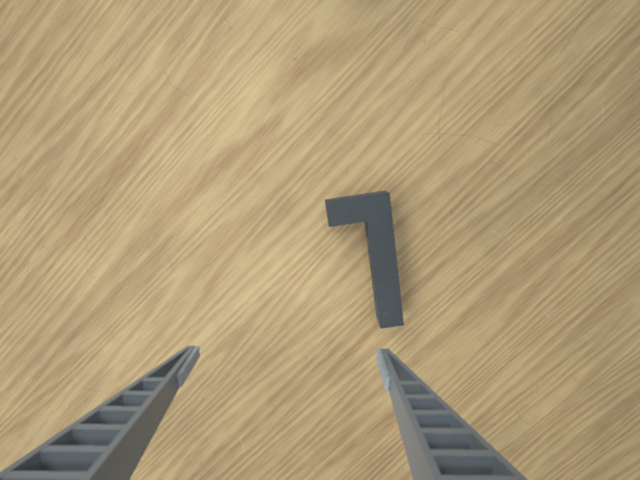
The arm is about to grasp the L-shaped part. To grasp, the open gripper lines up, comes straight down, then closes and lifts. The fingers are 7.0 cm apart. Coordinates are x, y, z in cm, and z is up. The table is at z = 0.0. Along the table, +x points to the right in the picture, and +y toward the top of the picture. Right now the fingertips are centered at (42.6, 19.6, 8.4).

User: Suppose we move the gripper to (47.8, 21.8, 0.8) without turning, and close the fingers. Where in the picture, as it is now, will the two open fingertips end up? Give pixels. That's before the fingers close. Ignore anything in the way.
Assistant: (327, 250) and (444, 252)

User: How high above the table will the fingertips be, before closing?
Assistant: 0.8 cm

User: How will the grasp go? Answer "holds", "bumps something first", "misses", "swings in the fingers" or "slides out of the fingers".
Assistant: holds
